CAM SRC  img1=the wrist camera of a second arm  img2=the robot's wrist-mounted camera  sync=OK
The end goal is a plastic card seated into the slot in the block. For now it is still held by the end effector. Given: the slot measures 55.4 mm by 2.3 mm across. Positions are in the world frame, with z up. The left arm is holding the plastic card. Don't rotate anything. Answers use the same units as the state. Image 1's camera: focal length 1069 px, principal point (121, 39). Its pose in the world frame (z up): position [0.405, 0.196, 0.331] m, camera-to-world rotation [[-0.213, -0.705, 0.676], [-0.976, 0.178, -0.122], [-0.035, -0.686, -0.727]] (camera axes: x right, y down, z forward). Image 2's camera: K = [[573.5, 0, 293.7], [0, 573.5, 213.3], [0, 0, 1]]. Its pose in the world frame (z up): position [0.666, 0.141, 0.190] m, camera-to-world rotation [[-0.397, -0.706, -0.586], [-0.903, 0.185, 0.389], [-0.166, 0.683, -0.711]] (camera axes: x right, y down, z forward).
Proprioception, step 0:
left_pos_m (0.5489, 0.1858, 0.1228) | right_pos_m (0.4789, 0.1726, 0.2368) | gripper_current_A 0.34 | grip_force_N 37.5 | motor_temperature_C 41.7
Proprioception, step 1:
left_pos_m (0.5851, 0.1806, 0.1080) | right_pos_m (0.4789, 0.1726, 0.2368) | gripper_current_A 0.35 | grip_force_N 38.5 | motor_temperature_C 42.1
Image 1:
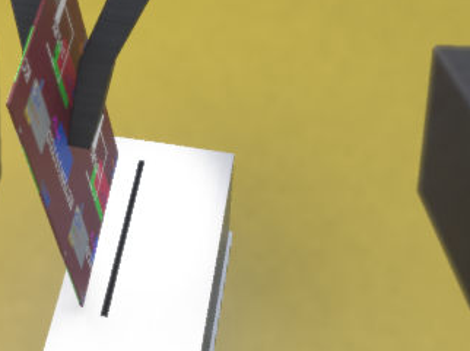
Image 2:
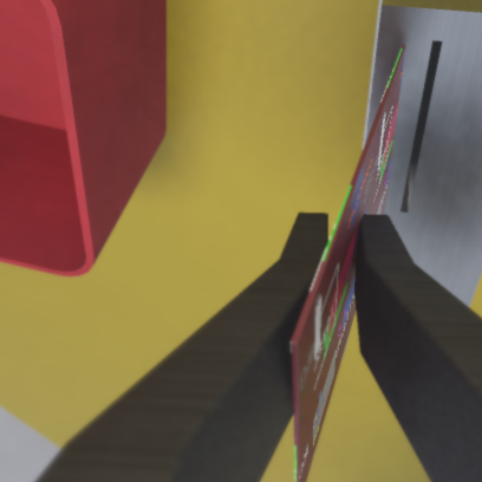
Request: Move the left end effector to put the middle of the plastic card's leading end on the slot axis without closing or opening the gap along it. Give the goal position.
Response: (0.5823, 0.1743, 0.1080)
